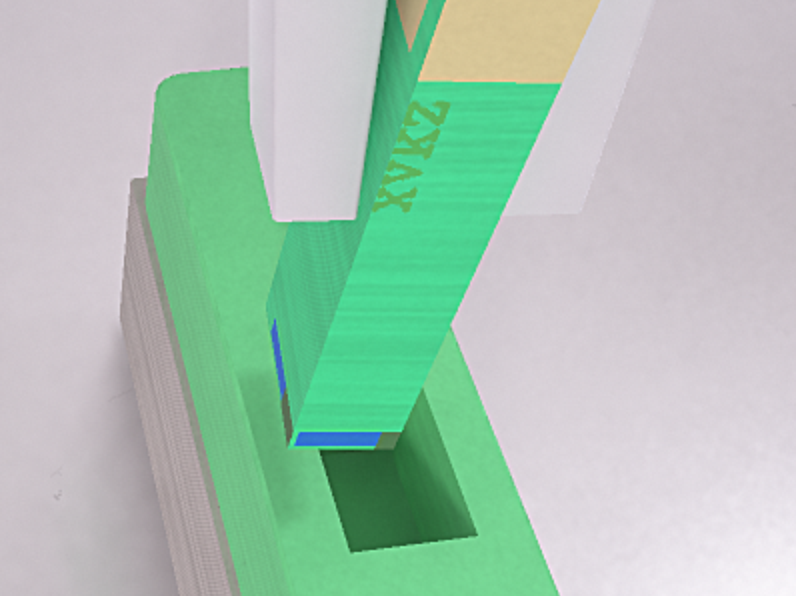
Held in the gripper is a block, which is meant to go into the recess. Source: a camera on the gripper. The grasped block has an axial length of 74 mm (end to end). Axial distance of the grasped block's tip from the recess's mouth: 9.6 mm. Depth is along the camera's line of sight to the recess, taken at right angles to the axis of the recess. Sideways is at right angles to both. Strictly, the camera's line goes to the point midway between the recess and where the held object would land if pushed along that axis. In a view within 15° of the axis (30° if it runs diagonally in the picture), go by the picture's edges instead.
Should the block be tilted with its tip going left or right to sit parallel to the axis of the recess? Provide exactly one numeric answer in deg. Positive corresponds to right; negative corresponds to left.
3
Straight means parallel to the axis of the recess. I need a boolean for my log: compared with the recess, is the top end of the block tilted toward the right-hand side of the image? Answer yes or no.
yes
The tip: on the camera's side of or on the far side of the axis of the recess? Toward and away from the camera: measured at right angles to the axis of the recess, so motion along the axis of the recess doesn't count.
far side
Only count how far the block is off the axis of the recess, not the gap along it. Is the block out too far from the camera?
Yes
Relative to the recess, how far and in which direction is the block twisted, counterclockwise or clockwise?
It's twisted 7° clockwise.
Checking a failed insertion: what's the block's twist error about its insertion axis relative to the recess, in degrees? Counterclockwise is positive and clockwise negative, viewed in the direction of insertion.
-7°
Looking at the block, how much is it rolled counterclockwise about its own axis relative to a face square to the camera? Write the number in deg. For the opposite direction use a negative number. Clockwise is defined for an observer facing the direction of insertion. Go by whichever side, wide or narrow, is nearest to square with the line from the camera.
26
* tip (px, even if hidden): (325, 378)
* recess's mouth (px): (384, 457)
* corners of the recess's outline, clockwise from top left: (298, 385), (416, 371), (478, 536), (350, 553)
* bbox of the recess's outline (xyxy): [298, 371, 478, 553]
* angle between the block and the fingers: 13°
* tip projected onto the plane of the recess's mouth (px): (313, 424)
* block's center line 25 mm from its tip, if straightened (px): (365, 236)
